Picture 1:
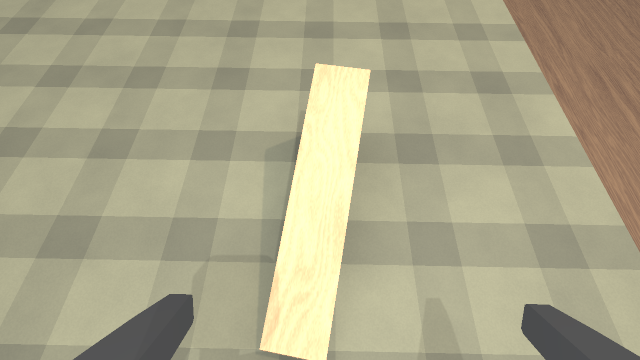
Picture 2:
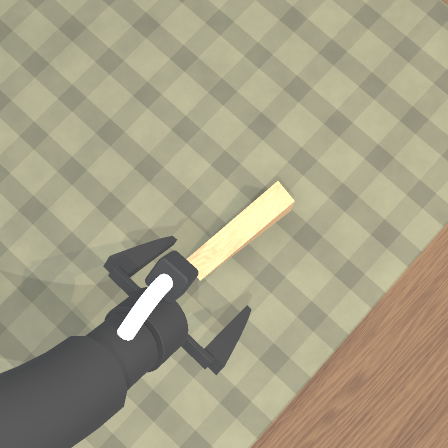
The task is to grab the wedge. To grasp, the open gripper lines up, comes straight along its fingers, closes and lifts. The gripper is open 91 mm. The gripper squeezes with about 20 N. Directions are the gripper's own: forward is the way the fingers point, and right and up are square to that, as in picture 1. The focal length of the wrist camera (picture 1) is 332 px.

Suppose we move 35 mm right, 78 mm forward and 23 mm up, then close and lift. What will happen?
A finger hits the wedge on the way in.

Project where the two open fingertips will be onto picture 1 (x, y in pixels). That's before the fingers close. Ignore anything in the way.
(322, 175) and (508, 180)
